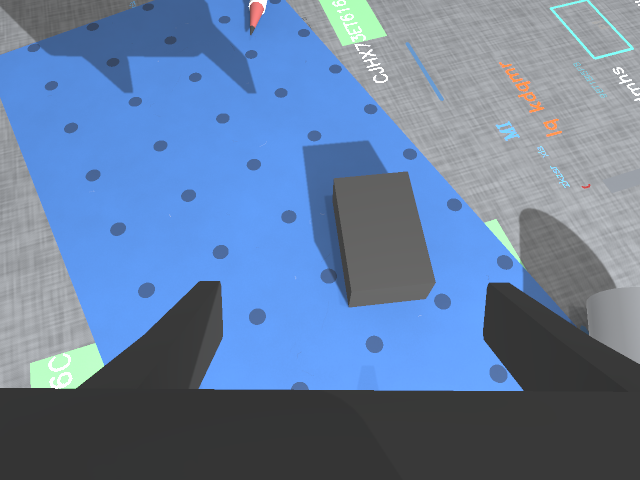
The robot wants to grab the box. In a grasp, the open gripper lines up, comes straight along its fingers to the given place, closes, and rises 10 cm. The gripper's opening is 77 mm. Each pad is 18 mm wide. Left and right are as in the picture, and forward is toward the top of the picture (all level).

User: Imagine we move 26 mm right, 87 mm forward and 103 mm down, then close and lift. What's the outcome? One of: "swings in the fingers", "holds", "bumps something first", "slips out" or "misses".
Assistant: holds

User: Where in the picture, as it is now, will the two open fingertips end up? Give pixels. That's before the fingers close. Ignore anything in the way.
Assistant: (315, 224) and (447, 225)

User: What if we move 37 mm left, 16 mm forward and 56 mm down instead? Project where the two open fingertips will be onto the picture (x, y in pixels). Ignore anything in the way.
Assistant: (162, 316) and (346, 317)

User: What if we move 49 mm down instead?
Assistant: (246, 350) and (443, 351)

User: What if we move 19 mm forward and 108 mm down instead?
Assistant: (265, 341) and (412, 341)

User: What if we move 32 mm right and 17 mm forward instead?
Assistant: (330, 255) and (578, 256)

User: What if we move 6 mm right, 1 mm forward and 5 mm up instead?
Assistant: (239, 298) and (509, 300)

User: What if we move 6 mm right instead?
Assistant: (241, 308) and (504, 310)

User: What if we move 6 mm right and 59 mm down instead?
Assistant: (262, 356) and (451, 357)

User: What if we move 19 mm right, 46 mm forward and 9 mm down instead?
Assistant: (294, 194) and (509, 195)
